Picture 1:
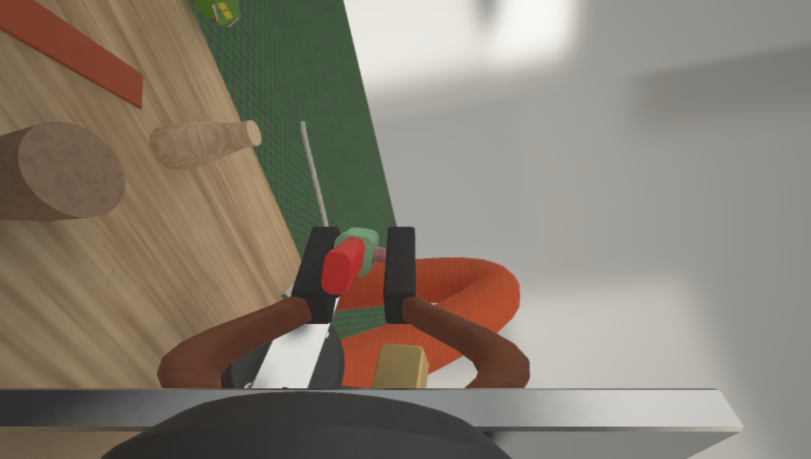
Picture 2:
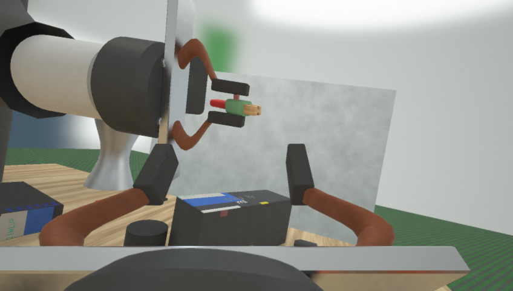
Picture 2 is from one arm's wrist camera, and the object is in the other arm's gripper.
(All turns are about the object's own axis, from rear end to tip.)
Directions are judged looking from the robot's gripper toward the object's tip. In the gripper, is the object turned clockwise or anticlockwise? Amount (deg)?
Clockwise, 9 degrees

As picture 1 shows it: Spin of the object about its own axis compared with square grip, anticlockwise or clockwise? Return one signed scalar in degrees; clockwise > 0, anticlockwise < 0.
+9
